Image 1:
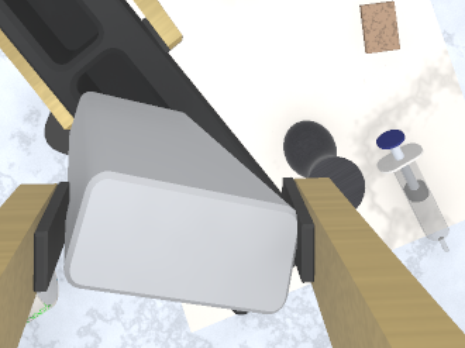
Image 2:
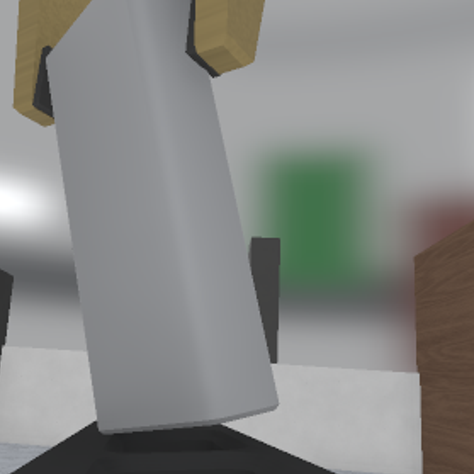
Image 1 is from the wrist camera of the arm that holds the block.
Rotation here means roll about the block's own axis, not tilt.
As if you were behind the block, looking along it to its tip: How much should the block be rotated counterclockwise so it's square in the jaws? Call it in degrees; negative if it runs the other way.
15

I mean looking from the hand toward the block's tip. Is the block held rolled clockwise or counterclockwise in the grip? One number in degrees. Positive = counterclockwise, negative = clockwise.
-15

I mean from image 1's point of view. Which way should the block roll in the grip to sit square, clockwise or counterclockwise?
Counterclockwise

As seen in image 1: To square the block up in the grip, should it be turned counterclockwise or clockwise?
Counterclockwise
